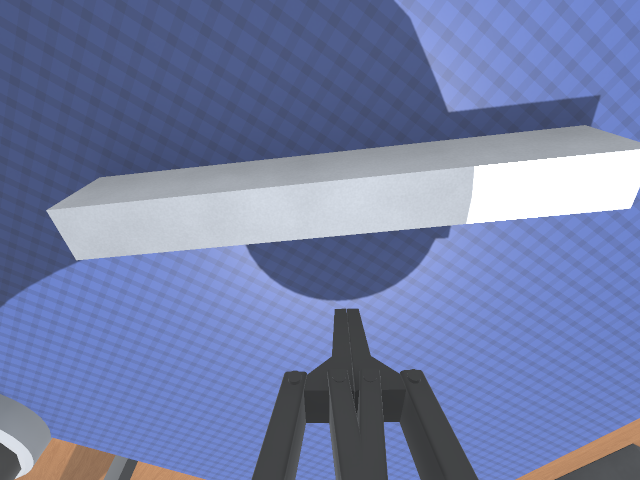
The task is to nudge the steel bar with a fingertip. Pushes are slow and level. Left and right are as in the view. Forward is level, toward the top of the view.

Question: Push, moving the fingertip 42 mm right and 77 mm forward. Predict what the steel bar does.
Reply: It slides, and turns counterclockwise by about 15° (seen from above).
